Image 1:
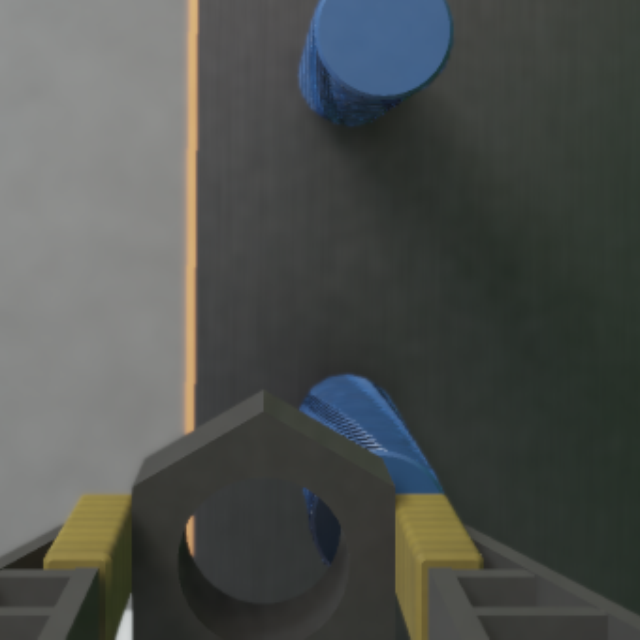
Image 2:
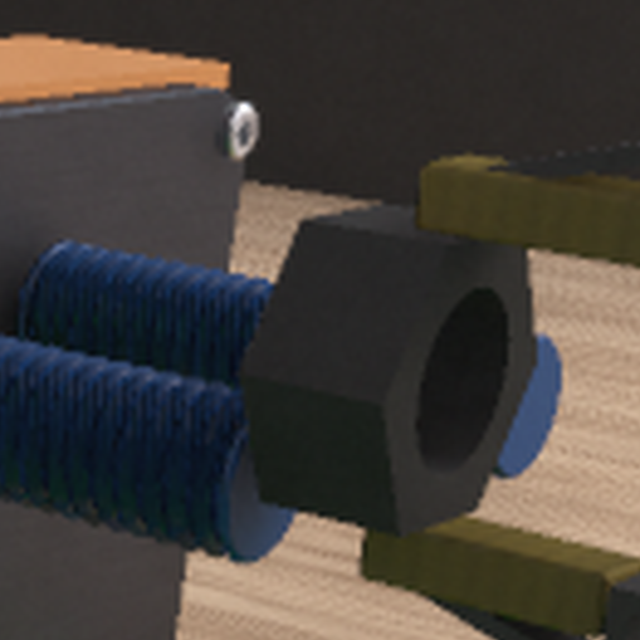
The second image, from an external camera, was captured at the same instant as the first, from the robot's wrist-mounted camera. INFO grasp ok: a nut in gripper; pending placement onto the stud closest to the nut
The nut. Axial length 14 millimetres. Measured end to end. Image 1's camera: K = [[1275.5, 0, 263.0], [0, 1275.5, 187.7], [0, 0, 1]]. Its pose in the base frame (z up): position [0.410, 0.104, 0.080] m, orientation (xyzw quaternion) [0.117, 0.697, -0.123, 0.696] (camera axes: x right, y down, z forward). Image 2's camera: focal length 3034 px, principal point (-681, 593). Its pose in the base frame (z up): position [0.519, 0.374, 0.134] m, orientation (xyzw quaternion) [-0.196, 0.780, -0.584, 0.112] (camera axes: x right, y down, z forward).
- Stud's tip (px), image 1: (380, 521)
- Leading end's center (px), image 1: (263, 526)
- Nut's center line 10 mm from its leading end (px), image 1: (263, 552)
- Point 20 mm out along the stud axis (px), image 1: (399, 576)
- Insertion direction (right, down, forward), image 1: [0.00, 0.00, 1.00]
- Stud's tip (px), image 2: (270, 483)
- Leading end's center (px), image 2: (319, 351)
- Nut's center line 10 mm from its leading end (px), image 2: (424, 373)
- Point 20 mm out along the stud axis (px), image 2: (478, 534)
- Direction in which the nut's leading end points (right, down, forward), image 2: [-0.70, -0.25, 0.67]
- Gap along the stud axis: 2.7 mm
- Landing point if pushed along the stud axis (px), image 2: (291, 346)
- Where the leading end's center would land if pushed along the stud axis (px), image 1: (263, 519)

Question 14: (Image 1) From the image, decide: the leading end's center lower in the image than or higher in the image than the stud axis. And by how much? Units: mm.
0.2 mm higher

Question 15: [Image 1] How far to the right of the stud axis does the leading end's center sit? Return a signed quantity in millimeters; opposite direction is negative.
-12.9

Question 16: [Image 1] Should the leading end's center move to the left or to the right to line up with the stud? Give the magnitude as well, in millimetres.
12.9 mm right

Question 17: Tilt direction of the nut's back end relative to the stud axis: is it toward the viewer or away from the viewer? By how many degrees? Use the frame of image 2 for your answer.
0 deg
